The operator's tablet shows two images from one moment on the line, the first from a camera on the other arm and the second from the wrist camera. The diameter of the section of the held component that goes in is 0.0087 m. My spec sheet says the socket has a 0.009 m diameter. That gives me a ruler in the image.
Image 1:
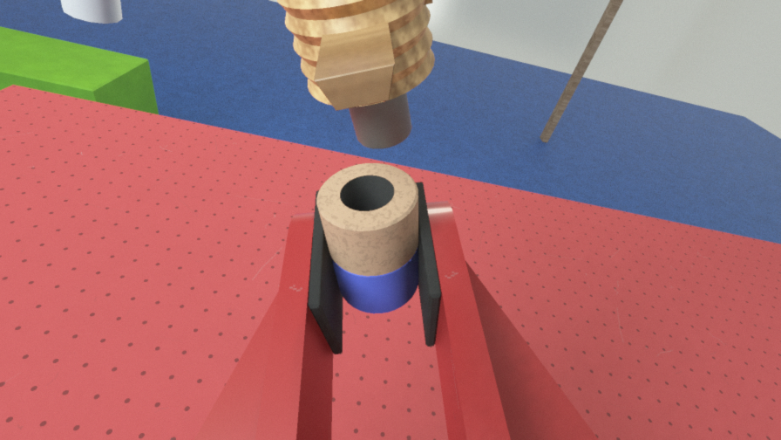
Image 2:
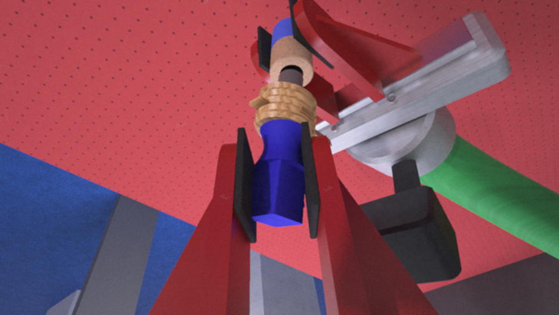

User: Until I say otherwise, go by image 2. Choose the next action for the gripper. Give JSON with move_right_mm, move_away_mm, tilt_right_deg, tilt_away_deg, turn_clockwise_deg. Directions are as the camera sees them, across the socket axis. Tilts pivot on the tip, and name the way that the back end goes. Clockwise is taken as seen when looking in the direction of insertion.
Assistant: {"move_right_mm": 0.2, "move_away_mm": 5.6, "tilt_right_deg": 5, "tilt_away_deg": -5, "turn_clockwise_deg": 0}

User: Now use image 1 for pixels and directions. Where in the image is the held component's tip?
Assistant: (384, 133)

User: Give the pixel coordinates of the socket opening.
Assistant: (367, 192)

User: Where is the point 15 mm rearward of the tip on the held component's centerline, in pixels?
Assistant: (362, 33)

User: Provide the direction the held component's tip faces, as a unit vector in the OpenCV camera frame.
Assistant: [0.18, 0.69, 0.70]

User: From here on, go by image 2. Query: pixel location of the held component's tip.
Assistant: (291, 78)

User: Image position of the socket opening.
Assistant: (291, 74)

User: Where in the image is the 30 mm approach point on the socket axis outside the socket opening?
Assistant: (291, 138)

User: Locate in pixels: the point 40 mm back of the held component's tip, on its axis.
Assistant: (278, 185)

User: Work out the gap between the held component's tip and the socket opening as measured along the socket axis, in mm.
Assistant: 8.2 mm

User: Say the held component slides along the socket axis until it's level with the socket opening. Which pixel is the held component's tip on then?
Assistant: (291, 62)

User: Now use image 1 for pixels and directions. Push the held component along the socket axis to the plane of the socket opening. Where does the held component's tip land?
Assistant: (387, 174)
